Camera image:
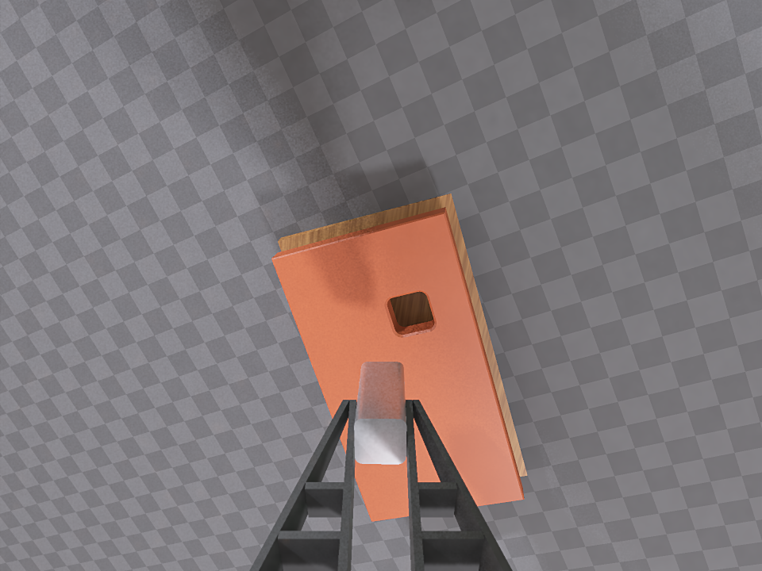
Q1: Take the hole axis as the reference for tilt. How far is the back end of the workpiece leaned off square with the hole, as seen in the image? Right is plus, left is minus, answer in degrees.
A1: 6°

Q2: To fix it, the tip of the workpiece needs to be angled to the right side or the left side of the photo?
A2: It needs to be angled to the right side.

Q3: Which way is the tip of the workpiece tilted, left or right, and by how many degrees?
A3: Left, 6 degrees

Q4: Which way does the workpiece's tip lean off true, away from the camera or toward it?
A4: Away

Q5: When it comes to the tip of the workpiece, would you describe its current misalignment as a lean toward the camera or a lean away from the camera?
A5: Away

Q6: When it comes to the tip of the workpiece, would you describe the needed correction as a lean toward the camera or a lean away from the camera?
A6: Toward

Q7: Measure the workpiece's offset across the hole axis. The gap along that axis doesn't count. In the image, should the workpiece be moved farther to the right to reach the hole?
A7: Yes

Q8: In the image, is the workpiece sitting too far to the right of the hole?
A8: No

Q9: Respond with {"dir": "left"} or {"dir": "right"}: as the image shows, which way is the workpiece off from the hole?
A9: {"dir": "left"}

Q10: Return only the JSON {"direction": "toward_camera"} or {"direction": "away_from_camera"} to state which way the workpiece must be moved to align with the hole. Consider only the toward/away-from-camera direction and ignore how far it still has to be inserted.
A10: {"direction": "toward_camera"}

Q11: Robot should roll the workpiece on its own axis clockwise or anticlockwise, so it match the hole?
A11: anticlockwise
